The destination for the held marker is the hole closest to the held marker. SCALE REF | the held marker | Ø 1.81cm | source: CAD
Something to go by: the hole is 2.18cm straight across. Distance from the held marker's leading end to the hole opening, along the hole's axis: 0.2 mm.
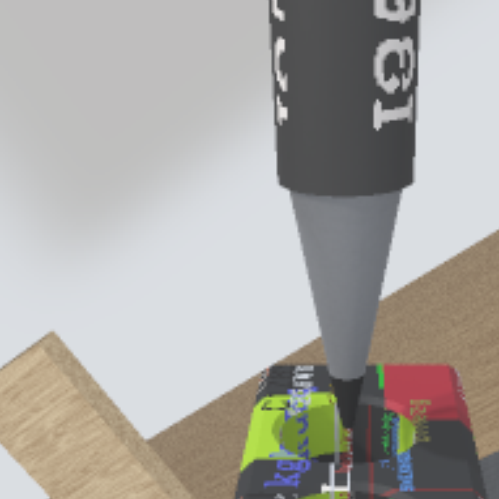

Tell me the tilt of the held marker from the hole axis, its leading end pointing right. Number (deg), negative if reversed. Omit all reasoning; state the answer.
0
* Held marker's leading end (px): [347, 426]
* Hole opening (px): [347, 427]
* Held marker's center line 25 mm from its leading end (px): [346, 264]
